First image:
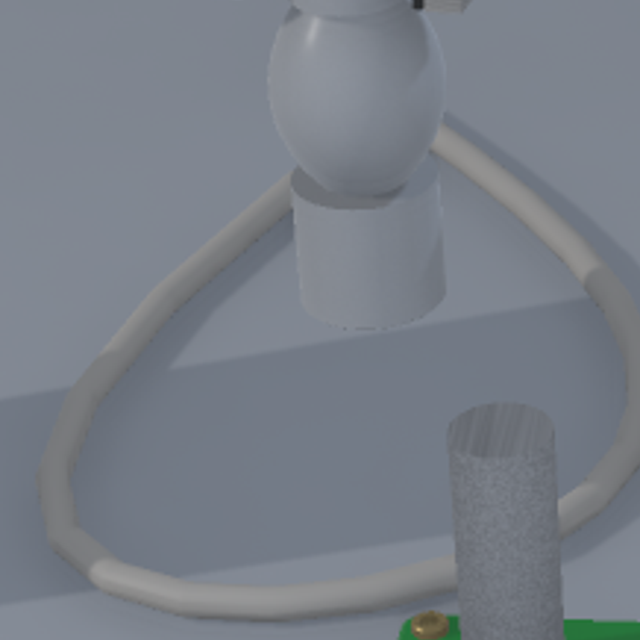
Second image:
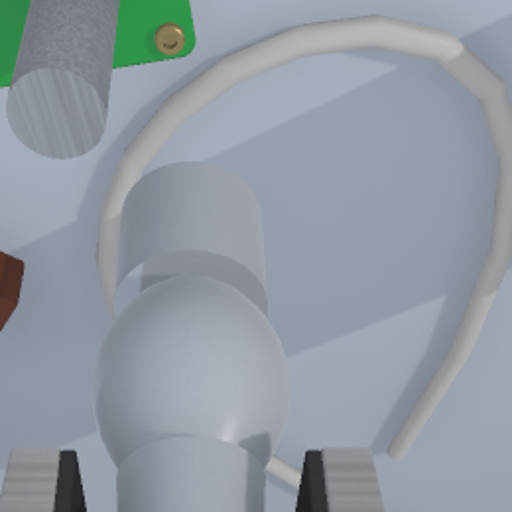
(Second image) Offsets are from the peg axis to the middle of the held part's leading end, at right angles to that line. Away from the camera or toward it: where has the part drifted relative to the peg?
Away from it
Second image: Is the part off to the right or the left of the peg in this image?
The right
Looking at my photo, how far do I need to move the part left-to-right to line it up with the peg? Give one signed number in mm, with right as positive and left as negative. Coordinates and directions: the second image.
-24.5 mm
